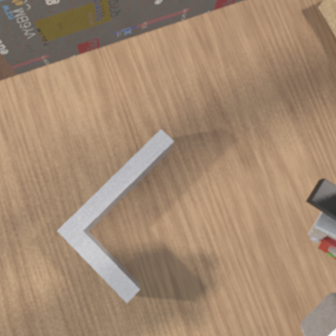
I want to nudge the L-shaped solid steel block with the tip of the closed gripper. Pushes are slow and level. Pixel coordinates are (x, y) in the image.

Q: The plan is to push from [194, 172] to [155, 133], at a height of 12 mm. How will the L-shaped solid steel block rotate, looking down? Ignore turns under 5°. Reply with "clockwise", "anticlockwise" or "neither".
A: anticlockwise
